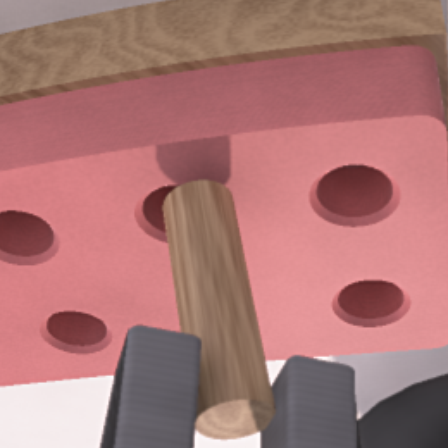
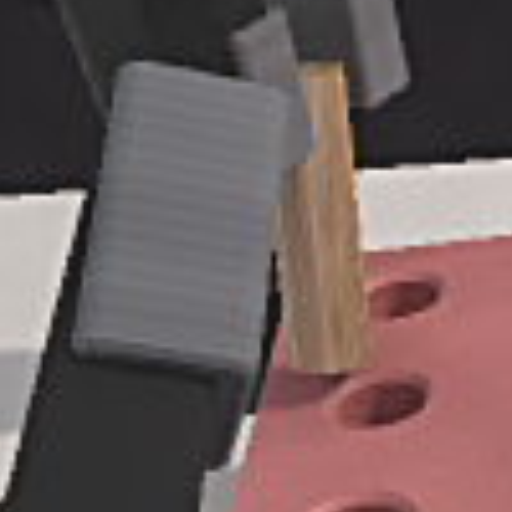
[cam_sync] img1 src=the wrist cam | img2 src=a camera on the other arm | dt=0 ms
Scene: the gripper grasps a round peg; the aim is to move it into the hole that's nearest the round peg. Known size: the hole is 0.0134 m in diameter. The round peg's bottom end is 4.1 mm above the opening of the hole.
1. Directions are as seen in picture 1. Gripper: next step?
Tilt the round peg's tail end 11.4° left, pivoting on its leading end. Shift the round peg 3.2 mm left and 7.9 mm away from the camera. Then push it straight in.
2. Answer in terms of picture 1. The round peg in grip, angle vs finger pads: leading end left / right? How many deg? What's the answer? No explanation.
left, 11.4°
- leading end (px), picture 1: (198, 204)
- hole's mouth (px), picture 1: (178, 215)
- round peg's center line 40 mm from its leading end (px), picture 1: (233, 409)
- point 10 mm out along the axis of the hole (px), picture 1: (173, 258)
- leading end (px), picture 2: (331, 359)
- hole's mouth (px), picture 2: (378, 398)
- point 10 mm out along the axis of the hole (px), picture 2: (364, 337)
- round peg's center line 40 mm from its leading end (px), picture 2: (300, 82)
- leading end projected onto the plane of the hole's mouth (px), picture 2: (337, 383)
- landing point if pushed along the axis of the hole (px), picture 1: (200, 187)
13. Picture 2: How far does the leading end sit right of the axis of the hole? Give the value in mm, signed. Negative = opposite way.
-5.2
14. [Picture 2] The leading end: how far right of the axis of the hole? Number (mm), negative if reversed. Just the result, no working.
-5.2
